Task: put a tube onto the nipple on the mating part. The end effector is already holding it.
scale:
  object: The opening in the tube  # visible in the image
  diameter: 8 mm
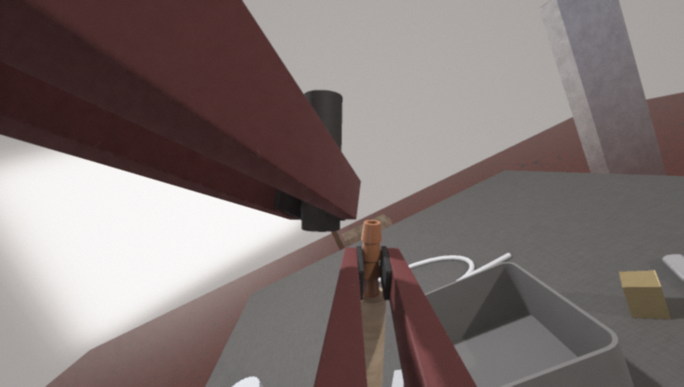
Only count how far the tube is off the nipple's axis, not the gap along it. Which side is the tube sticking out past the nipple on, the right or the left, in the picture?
left
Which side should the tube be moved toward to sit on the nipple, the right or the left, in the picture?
right
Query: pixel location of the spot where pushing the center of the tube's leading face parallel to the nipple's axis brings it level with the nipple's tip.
(320, 233)
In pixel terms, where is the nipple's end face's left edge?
(364, 222)
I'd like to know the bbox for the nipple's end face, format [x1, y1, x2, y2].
[364, 219, 380, 224]
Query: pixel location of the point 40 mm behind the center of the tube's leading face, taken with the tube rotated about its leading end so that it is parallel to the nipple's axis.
(319, 96)
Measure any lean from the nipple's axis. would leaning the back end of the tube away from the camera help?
no
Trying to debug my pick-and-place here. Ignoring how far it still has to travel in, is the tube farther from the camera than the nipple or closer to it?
Closer
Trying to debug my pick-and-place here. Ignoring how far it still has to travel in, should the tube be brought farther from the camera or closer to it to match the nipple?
Farther
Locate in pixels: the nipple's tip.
(372, 222)
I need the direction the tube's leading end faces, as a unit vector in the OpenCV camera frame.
[-0.02, 1.00, 0.02]
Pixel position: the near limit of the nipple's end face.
(372, 224)
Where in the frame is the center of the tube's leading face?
(320, 229)
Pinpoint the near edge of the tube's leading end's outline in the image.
(318, 232)
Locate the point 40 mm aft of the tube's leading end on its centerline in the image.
(322, 102)
